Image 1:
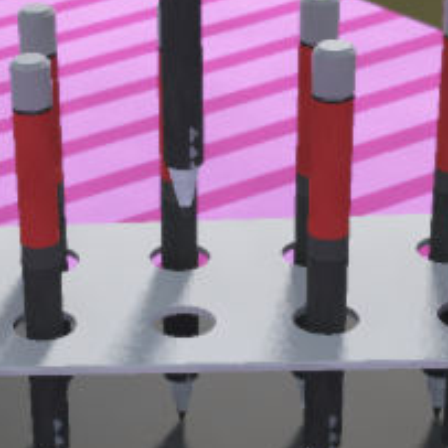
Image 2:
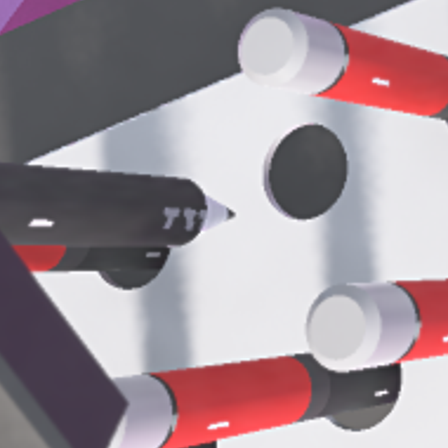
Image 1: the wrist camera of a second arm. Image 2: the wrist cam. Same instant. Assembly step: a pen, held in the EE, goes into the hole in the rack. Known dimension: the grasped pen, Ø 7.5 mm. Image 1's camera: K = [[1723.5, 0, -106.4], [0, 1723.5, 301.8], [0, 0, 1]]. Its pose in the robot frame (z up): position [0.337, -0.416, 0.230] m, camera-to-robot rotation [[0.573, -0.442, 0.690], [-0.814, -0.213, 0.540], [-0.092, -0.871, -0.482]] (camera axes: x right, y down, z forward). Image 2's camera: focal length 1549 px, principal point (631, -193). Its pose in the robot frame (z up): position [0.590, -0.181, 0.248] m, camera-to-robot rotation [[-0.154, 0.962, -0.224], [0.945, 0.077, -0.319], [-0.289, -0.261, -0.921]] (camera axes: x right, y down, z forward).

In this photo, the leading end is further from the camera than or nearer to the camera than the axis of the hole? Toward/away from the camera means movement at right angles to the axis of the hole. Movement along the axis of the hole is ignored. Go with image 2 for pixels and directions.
nearer

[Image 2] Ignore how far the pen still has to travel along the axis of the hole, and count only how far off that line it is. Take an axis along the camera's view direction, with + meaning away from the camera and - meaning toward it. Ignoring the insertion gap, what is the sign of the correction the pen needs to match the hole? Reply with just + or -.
+

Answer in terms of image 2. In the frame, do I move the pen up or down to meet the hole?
up

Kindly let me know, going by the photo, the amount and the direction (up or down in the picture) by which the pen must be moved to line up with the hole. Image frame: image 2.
Up, 5.8 mm

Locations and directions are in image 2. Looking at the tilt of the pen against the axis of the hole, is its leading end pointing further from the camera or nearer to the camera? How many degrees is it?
further, 0.4 degrees
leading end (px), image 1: (185, 218)
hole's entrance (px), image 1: (183, 321)
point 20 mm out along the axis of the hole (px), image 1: (182, 229)
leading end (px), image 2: (232, 214)
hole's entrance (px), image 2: (304, 171)
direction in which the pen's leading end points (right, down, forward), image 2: [0.28, 0.27, 0.92]
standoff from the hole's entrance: 19.3 mm
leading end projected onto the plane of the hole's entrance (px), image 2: (311, 217)
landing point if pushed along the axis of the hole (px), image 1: (186, 306)
